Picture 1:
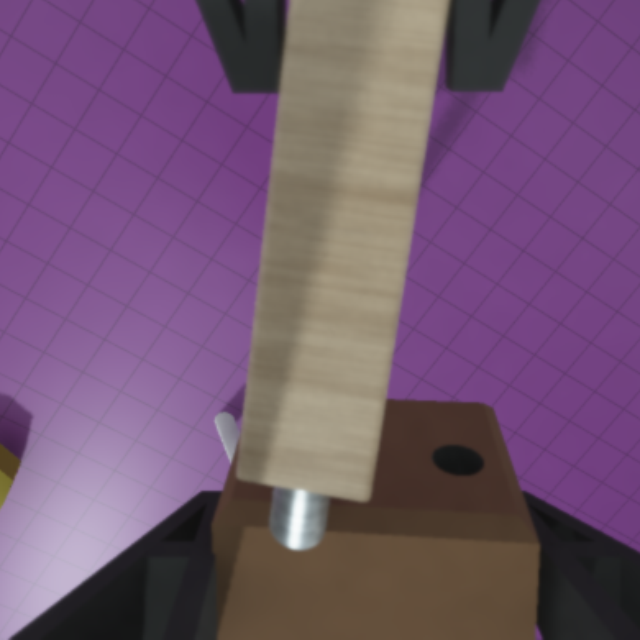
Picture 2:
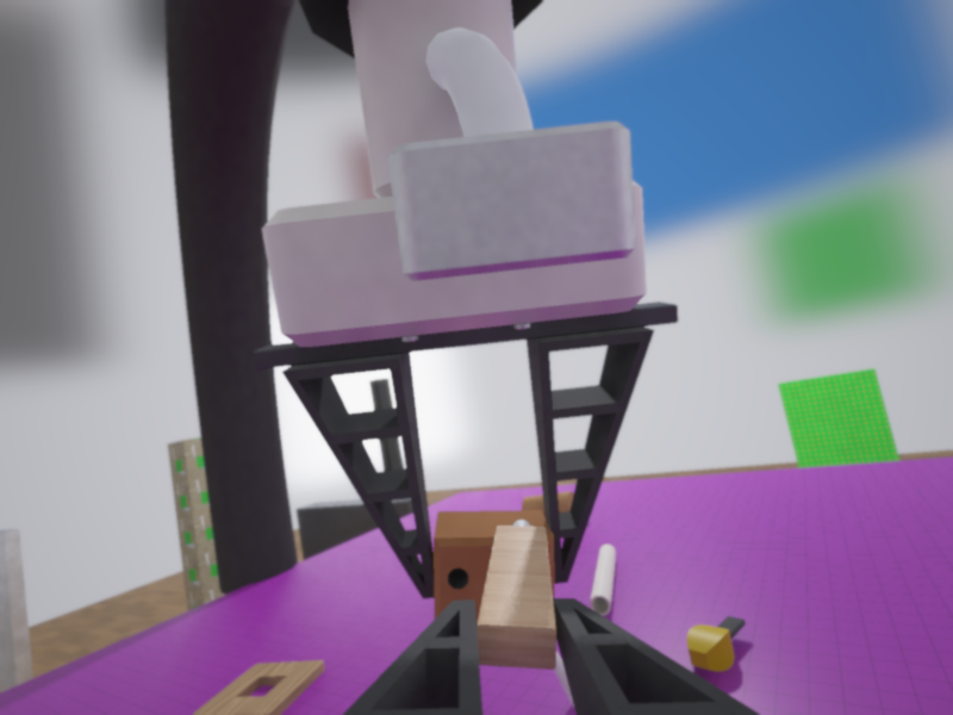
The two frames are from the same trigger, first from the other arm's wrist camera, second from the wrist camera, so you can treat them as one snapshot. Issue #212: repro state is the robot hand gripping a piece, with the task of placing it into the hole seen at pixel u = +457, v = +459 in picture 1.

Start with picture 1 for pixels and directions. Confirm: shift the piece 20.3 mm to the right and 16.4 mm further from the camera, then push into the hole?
No. Tilt the piece's back end 8° to the left, pivoting on its tip. Then make that move, and slide it straight in.
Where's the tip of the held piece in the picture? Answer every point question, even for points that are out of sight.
(296, 528)
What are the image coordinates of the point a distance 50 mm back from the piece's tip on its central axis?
(353, 114)
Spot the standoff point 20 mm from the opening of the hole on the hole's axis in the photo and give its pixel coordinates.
(461, 322)
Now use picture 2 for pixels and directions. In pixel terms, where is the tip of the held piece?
(521, 529)
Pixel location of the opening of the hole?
(458, 578)
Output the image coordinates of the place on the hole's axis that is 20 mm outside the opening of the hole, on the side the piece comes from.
(457, 610)
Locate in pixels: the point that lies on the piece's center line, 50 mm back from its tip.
(518, 604)
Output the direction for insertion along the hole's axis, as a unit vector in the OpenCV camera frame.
[-0.03, -0.01, 1.00]
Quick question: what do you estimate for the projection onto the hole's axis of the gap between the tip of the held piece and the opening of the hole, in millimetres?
0.6 mm
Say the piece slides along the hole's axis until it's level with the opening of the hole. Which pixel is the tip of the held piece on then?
(521, 529)
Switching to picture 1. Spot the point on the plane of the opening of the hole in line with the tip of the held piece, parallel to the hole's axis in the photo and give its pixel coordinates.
(296, 533)
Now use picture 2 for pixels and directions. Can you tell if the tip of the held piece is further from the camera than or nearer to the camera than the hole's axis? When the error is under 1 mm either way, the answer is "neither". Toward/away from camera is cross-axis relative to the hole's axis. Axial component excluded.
nearer
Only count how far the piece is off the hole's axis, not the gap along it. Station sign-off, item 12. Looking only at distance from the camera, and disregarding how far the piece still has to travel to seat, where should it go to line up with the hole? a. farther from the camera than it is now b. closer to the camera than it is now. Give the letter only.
a
